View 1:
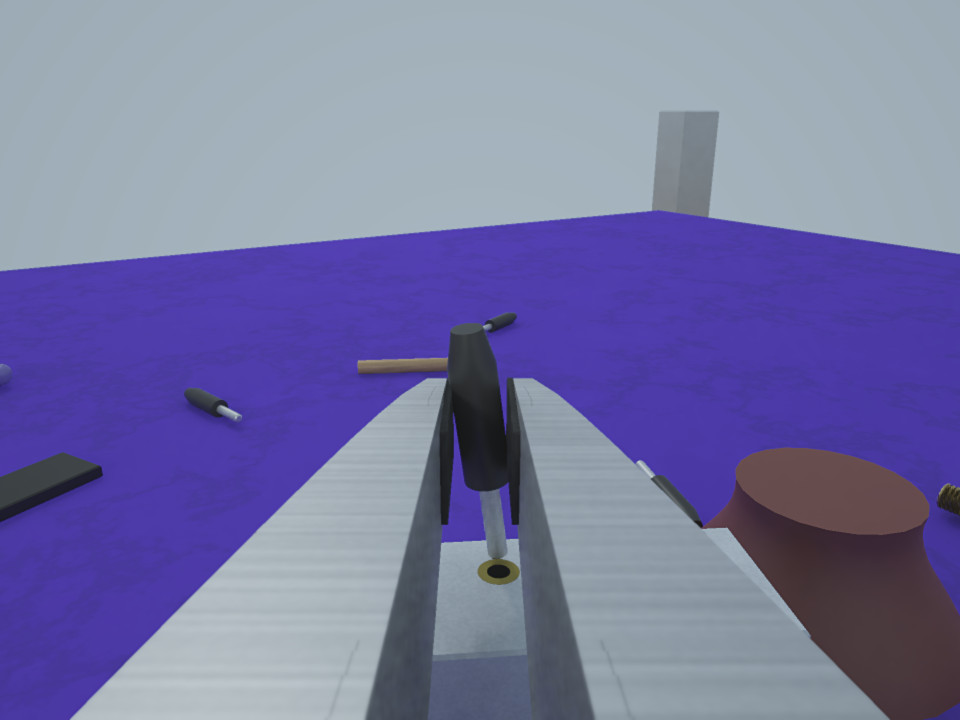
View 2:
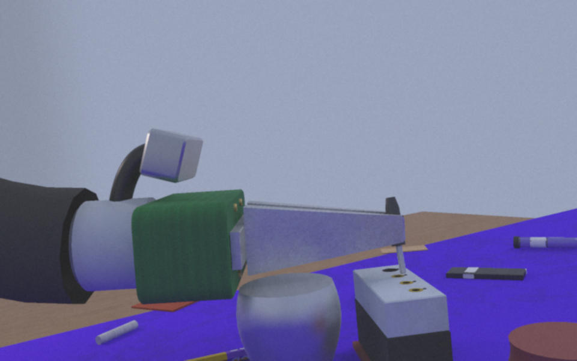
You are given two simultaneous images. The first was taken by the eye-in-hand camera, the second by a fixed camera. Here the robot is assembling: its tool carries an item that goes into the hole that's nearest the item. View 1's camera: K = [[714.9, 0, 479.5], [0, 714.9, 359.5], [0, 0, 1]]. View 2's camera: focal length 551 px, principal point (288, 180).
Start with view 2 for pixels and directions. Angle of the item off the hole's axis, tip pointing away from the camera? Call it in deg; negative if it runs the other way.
-6

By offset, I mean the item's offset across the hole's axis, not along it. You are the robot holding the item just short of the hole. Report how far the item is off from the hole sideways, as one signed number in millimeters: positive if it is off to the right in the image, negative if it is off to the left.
+3.6 mm

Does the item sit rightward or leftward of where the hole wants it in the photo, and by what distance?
Rightward, 3.6 mm

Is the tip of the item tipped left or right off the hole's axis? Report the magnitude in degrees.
5 deg right

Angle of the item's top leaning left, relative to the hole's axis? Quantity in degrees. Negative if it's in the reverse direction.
5
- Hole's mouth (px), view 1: (498, 571)
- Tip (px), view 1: (498, 554)
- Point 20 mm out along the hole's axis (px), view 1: (499, 481)
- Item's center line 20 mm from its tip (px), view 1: (486, 469)
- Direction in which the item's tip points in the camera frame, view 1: [0.12, 0.92, 0.38]
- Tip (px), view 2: (403, 273)
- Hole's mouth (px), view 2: (397, 276)
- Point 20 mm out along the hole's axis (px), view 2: (395, 245)
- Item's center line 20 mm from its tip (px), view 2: (397, 242)
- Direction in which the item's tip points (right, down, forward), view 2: [0.16, 0.99, -0.07]
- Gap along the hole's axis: 1.4 mm
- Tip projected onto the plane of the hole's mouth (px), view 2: (403, 275)
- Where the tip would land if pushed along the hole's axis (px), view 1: (498, 560)

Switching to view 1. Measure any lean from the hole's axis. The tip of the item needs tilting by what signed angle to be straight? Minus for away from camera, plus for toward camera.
+4°

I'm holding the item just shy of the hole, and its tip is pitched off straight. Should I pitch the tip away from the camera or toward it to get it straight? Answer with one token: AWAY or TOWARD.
TOWARD

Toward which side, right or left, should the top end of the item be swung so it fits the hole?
right

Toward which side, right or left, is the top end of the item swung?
left
